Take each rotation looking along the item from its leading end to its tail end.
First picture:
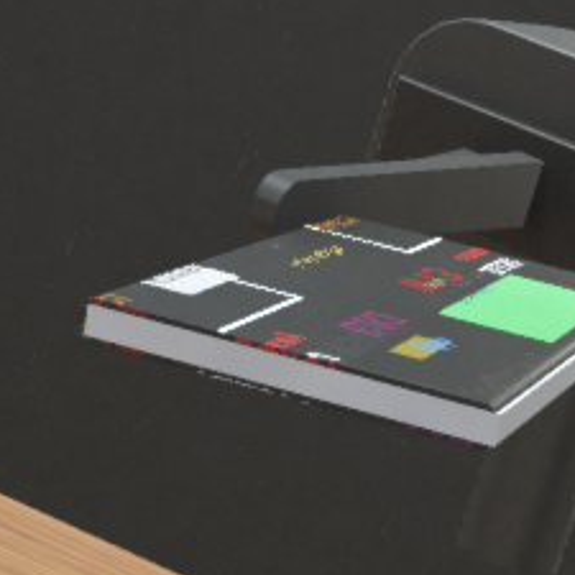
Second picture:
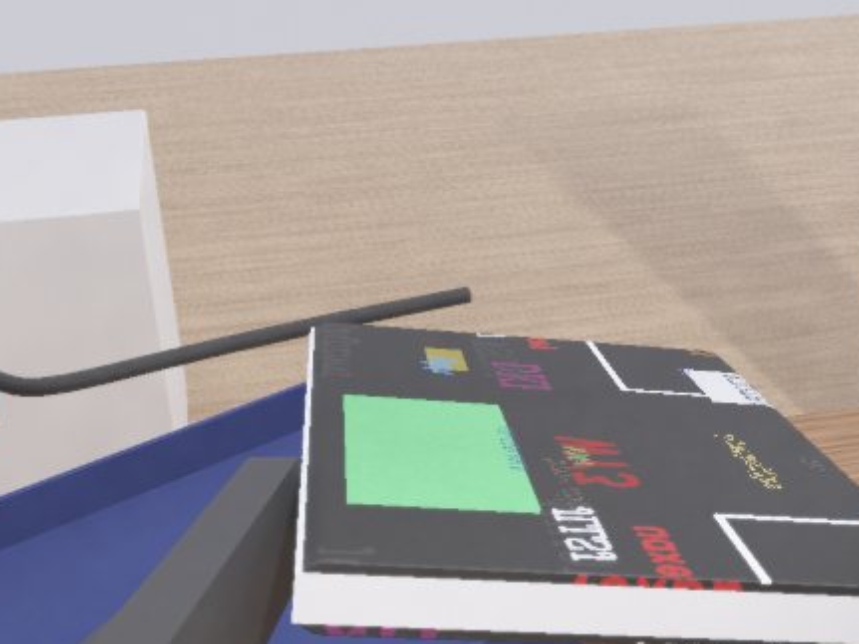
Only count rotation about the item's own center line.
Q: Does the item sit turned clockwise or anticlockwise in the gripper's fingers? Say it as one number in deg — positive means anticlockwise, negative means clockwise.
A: 7
